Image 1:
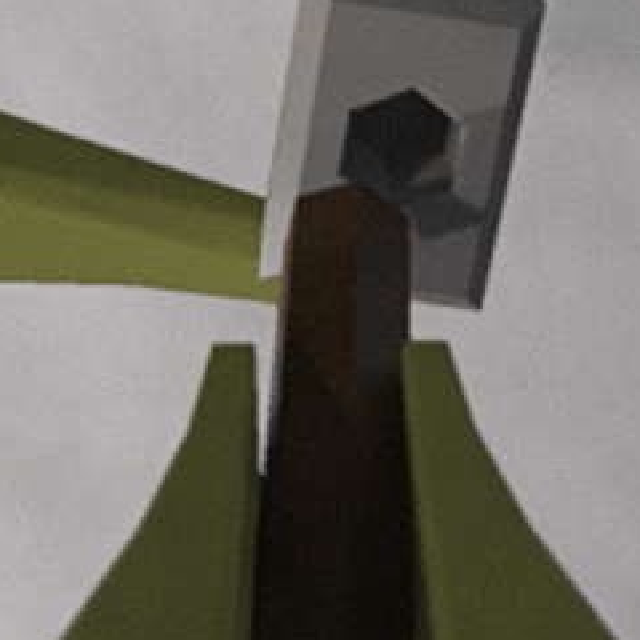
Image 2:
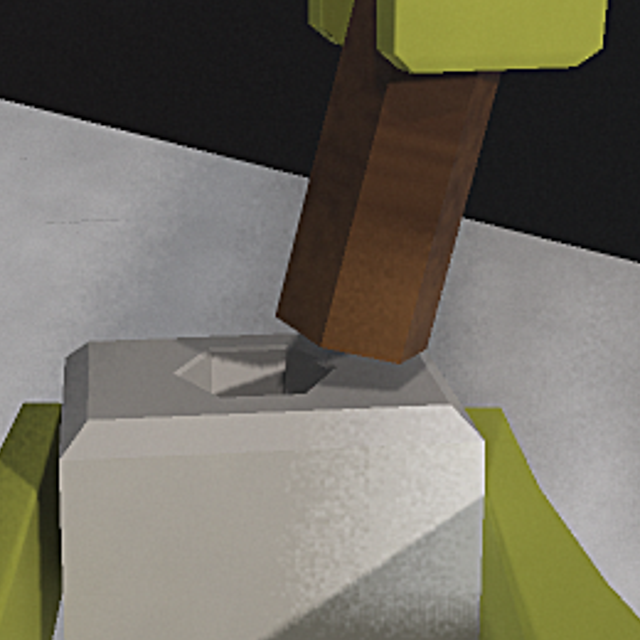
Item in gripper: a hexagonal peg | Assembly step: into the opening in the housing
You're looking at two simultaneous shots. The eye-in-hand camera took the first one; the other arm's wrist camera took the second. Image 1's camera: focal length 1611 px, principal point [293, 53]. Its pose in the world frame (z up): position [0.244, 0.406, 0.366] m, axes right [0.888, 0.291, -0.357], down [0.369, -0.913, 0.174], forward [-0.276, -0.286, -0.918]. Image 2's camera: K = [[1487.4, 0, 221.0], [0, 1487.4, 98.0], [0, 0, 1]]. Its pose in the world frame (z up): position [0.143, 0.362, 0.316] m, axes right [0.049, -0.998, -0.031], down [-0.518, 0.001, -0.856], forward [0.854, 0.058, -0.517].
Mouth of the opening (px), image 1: [403, 152]
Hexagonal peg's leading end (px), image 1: [346, 232]
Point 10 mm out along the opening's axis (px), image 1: [411, 200]
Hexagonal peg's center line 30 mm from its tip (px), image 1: [333, 529]
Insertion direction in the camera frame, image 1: [0.01, -0.29, 0.96]
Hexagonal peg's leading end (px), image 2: [351, 332]
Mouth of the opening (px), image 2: [255, 369]
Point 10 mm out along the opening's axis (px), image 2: [253, 227]
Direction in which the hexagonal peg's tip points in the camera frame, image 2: [-0.23, 0.96, 0.15]
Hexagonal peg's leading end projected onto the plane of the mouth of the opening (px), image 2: [351, 385]
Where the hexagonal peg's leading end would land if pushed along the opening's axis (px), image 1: [345, 214]
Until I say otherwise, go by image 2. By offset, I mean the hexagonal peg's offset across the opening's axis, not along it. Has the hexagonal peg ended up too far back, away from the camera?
No
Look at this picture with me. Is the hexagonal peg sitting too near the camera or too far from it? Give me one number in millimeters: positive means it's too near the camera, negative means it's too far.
+2.8 mm
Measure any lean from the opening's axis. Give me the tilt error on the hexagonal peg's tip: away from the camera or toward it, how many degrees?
Toward the camera, 2°
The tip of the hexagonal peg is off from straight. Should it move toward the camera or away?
away
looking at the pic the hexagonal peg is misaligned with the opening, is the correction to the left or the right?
to the left
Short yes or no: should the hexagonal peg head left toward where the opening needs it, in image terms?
Yes
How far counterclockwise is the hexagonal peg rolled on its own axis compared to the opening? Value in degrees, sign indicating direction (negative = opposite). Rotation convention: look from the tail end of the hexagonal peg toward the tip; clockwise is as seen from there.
-2
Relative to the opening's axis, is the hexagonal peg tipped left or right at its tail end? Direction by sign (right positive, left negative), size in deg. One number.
14
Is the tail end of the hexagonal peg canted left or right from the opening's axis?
Right
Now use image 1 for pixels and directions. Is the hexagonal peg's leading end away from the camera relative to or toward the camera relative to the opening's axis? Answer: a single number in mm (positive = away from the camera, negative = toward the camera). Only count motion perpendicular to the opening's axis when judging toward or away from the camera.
4.8
